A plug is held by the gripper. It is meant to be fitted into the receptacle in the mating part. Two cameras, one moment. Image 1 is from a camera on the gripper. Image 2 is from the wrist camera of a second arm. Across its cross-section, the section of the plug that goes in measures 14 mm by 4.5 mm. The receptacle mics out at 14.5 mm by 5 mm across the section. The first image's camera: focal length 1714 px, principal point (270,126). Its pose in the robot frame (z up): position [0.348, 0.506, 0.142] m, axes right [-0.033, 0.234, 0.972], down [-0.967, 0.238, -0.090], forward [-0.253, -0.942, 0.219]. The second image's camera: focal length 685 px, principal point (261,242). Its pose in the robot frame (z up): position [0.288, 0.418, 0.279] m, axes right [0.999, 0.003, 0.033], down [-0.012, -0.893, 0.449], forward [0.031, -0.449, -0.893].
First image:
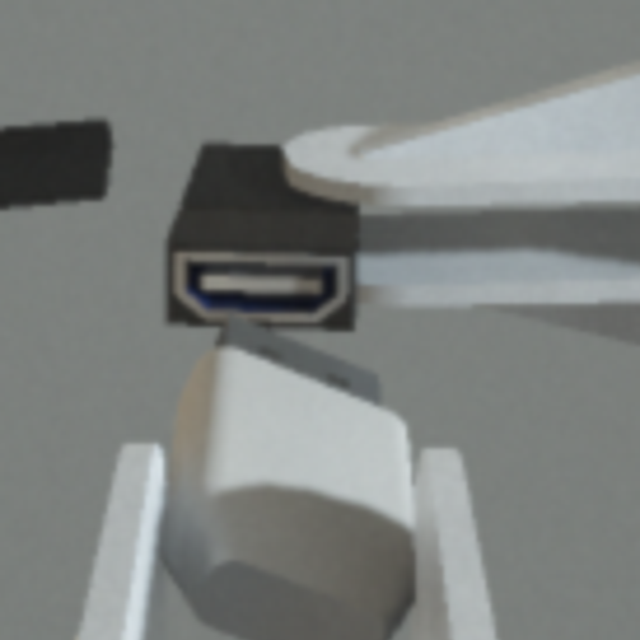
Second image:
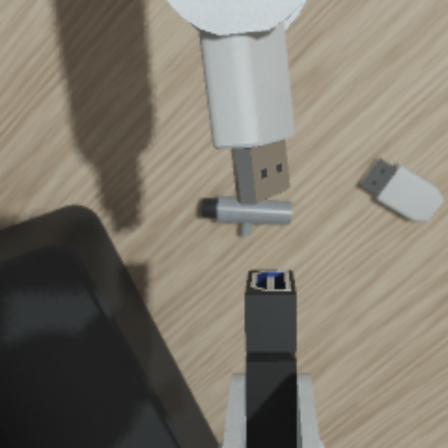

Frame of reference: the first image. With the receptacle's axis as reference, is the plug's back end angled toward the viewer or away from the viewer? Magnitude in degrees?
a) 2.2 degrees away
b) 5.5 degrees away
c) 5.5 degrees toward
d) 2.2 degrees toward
b
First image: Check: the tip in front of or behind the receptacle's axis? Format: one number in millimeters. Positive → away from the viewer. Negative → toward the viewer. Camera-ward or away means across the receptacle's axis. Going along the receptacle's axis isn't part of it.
0.8
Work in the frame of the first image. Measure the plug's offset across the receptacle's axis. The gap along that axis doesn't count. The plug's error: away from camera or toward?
Away from the camera.
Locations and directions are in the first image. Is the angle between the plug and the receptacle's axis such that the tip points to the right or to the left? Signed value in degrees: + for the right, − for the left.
-3.2
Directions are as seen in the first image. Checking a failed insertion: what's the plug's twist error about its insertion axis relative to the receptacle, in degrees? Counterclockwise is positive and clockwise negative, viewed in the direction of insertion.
-23.8°
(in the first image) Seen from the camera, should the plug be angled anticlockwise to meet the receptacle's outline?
Yes
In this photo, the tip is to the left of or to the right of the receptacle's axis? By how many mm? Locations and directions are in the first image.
3.9 mm right
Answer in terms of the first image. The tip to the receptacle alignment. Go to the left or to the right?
Left
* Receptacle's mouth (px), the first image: (261,287)
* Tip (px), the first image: (293,364)
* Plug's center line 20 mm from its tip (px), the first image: (291,493)
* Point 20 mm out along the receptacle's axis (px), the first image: (245,371)
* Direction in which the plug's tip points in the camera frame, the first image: [0.02, -0.35, 0.94]
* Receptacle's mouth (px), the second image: (270,280)
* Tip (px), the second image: (262,197)
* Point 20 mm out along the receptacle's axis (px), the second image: (270,165)
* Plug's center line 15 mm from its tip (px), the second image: (252,105)
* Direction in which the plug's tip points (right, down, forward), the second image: [0.11, 0.97, 0.21]
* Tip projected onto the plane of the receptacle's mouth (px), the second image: (262,285)
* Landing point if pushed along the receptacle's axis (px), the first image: (301,302)
